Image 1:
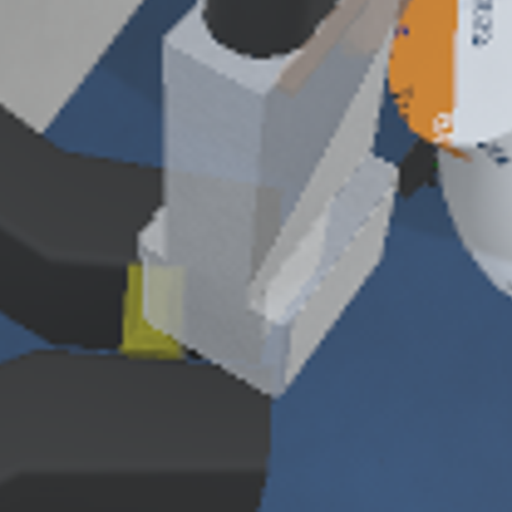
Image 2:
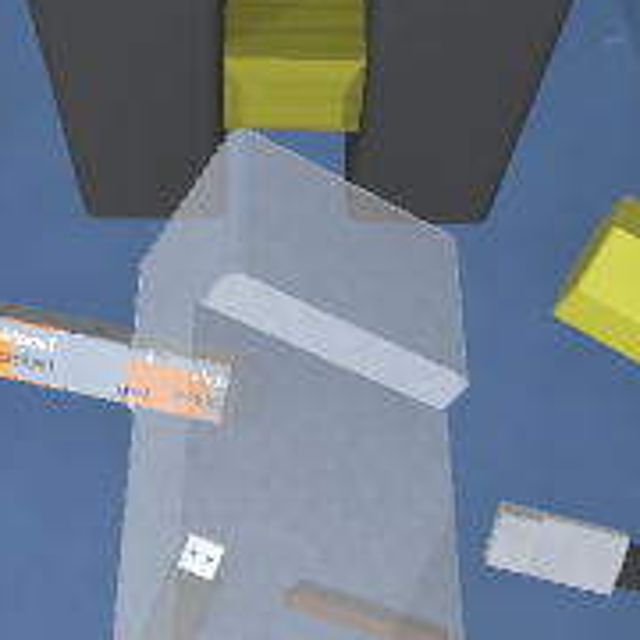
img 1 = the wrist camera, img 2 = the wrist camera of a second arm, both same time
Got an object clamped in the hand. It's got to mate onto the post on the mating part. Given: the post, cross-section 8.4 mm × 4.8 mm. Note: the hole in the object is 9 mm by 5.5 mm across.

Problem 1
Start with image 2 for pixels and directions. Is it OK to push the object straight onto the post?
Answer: No. Turn the object 30° counterclockwise, as seen from its tail end. Move the object 9.2 mm to the near side. Then slide it straight on.

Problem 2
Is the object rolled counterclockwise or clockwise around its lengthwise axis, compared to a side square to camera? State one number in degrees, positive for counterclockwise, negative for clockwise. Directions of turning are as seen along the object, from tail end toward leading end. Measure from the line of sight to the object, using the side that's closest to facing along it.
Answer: -33

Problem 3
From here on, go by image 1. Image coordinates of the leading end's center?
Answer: (263, 286)

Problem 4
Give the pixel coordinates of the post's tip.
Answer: (153, 299)

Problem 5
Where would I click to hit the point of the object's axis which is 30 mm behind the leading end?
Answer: (285, 52)

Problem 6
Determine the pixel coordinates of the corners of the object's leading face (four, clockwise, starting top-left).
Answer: (251, 178), (385, 253), (276, 402), (139, 320)

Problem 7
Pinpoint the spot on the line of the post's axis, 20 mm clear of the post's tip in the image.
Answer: (149, 159)

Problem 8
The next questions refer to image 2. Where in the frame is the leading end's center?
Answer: (295, 253)

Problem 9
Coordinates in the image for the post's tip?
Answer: (292, 109)

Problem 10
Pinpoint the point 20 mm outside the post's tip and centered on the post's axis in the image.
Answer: (291, 362)

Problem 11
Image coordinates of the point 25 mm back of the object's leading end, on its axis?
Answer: (293, 574)

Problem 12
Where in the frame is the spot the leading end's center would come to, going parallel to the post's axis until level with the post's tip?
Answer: (295, 229)

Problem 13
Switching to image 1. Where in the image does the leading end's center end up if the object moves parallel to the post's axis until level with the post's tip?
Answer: (262, 299)
